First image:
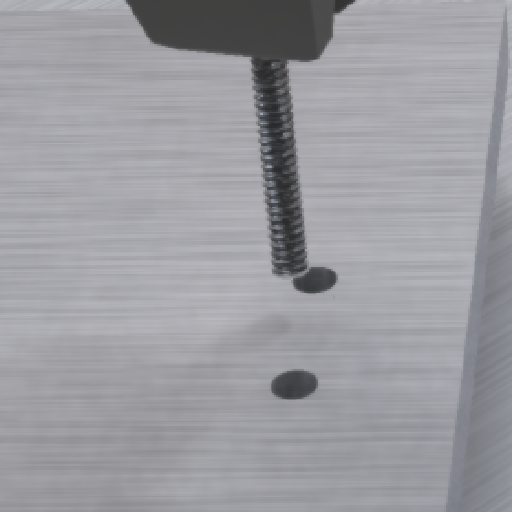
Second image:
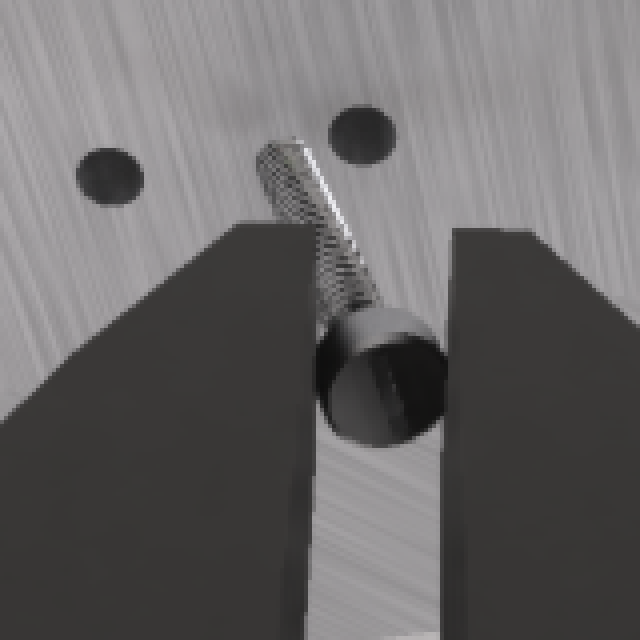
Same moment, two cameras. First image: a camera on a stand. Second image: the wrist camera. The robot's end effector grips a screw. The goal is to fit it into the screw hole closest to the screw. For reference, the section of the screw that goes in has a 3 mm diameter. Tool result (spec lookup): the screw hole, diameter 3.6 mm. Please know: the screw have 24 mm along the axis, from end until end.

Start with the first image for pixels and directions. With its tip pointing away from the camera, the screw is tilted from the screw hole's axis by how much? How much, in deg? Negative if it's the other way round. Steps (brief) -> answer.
Tip at (290,272)
10 mm back along its center line: (278,149)
If it were straight, that would be at (278,163)
The difference has a component of 18.1 px further from the camera
At about 7.01 px/mm, that's 18.1 / 7.01 = 2.6 mm
Its back end leans asin(2.6 / 10) = 15° that way, so its tip points nearer to the camera
=> -15
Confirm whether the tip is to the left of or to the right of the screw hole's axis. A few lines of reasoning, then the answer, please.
Tip at (290,272), screw hole at (314,279)
Gap along the axis ≈ 3.4 mm
Pushed straight in, it lands at (295,308)
Its miss has a component of 22.9 px to the left
Scale that way ≈ 12.8 px/mm
Offset = 22.9 / 12.8 = 1.8 mm
=> Left
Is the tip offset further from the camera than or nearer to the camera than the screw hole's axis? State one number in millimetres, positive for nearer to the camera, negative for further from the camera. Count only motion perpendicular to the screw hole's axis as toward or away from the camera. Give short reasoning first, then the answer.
The first image: tip at (290,272), screw hole at (314,279)
The second image: tip at (282,162), screw hole at (362,136)
Let g be the gap along the axis, d the offset away from the first image's camera, and s the offset to the right in the first image
s ≈ -1.8 mm
In the first image it looks 0.8 mm out along the axis: 0.82 g + 0.57 d = 0.8
In the second image it looks -4.0 mm across the axis (right is positive): 0.91 d + 0.41 s = -4.0
Solving: g = 3.5 mm, d = -3.6 mm
=> 3.6
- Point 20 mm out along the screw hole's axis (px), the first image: (291,62)
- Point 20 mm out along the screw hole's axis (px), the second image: (351,357)
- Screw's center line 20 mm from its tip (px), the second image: (370,353)
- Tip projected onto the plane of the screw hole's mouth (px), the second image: (286,129)
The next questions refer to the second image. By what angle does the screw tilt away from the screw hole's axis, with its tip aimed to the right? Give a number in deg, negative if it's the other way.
-14
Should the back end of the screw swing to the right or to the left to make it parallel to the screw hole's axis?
Left
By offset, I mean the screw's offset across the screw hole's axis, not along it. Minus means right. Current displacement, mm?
4.0 mm
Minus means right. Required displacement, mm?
-4.0 mm
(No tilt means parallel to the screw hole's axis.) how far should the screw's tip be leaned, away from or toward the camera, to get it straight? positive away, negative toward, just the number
-6°
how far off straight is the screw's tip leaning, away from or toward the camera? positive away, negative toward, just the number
+6°
